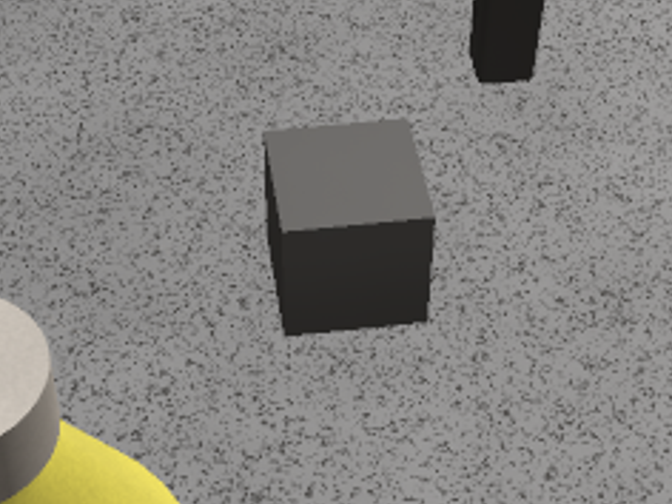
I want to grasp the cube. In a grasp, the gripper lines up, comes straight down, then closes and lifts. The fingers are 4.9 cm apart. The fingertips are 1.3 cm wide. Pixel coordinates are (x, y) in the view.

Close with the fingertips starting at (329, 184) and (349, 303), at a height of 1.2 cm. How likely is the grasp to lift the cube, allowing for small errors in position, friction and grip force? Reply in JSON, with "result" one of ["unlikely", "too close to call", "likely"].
{"result": "too close to call"}
